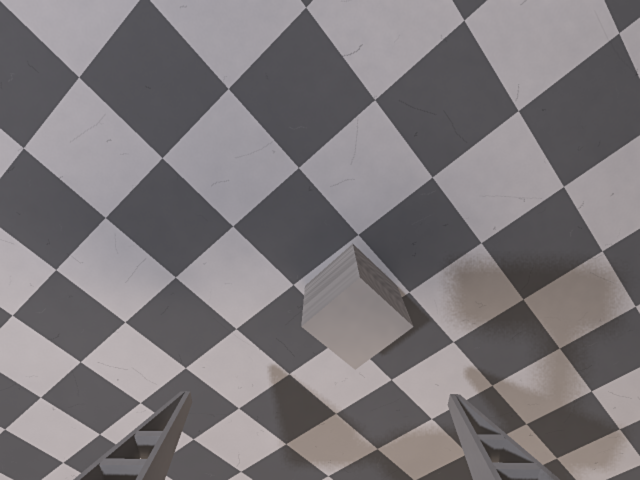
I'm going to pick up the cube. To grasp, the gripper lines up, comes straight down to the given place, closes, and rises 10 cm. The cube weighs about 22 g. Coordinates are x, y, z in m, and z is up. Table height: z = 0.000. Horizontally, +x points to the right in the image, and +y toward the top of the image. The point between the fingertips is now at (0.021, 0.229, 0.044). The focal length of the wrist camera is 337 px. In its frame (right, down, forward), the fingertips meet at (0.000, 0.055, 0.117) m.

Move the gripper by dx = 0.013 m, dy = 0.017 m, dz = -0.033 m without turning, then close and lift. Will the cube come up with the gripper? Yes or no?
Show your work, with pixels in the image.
Open fingertips: (245, 301) and (458, 303)
Their height above the table: 0.010 m
Way in: clear.
The fingers overlap it by 0.018 m from their tips.
Width at the pads: 0.040 m
Once gripped, the pads press on it head-on.
Weight: about 22 g
Center of mass: (353, 304), 0.002 m horizontally from the middle of where it's gripped
The pads can hold that.
Answer: Yes

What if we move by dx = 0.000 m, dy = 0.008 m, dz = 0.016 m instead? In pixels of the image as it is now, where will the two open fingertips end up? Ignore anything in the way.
(167, 420) and (472, 423)

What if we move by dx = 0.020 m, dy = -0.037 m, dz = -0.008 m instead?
(261, 447) and (478, 450)

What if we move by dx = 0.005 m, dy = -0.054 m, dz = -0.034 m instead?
(242, 421) and (420, 423)
